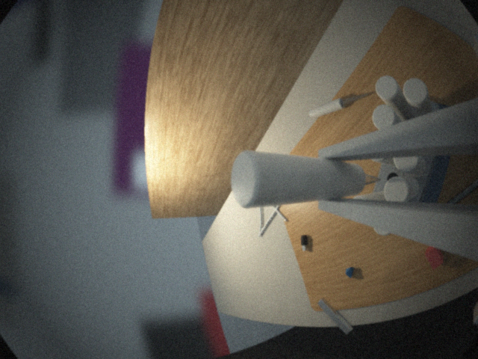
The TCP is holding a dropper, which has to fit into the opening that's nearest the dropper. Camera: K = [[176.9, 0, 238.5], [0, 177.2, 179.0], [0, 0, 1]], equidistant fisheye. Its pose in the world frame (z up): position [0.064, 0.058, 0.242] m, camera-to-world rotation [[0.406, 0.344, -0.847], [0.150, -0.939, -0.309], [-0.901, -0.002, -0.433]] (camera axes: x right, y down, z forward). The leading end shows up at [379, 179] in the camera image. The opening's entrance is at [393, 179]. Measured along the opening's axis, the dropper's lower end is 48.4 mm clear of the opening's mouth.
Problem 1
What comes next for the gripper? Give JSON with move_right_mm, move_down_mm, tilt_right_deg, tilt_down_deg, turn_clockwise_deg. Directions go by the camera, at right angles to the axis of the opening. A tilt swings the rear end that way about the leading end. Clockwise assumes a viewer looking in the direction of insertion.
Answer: {"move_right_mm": 0.0, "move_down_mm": -0.1, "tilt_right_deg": 0, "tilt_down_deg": 0, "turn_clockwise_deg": 0}

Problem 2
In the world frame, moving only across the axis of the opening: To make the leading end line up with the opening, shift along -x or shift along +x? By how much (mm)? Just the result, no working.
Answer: 0.0 mm

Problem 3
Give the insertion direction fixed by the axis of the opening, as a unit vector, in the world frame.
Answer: [0.00, 0.00, -1.00]

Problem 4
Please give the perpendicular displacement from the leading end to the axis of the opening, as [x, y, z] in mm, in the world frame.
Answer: [0.0, 0.0, 0.0]

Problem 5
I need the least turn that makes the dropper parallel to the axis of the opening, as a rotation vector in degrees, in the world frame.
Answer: [0, 0, 0]

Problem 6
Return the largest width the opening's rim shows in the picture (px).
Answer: 14 px

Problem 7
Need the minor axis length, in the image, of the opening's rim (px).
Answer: 12 px

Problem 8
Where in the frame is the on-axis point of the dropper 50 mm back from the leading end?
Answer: [354, 179]

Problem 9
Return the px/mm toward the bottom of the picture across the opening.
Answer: 1.0

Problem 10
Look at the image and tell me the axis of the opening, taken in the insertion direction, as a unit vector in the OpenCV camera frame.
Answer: [0.90, 0.00, 0.43]

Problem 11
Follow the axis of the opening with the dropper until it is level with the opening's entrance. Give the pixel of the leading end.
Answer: [393, 179]
